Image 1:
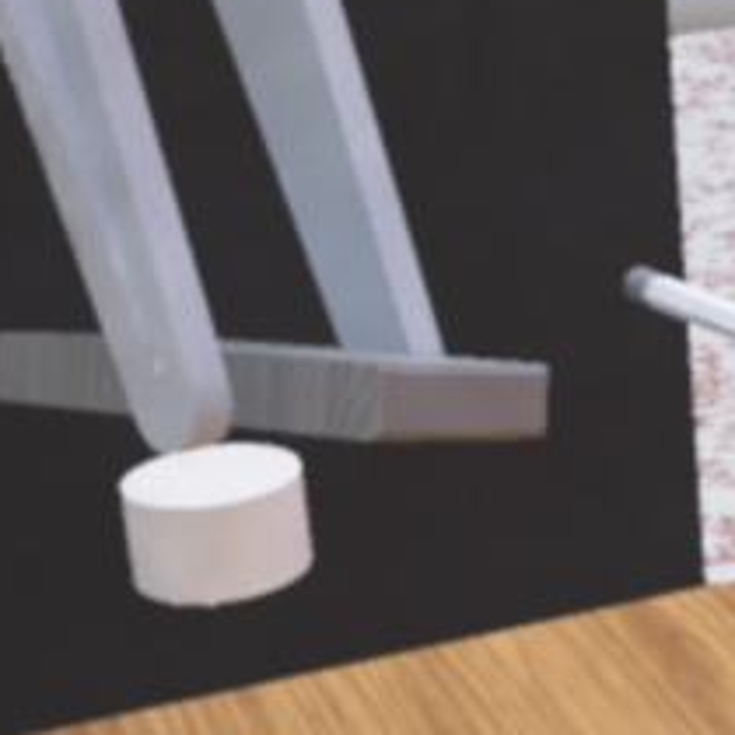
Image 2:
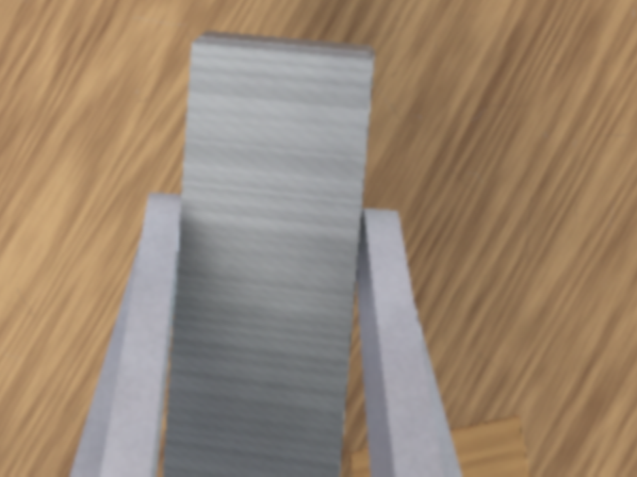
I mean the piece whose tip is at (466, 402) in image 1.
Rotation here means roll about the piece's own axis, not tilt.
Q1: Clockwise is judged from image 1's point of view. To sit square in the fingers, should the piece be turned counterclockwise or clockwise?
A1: Counterclockwise

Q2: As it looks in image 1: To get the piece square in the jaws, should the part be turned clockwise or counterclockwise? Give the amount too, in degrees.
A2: 8.0 degrees counterclockwise
